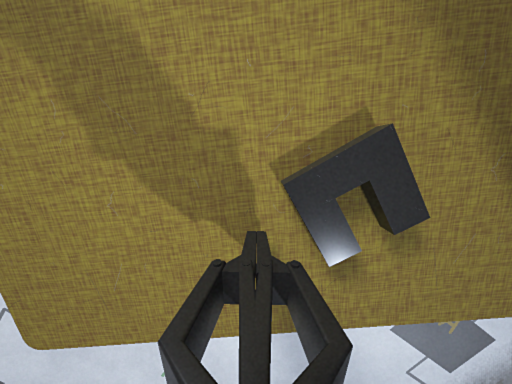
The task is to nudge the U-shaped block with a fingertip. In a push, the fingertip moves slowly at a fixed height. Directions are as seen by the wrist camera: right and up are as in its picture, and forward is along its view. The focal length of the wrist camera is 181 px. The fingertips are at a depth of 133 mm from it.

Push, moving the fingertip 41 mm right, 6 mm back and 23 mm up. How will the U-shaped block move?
It slides along with almost no turn.
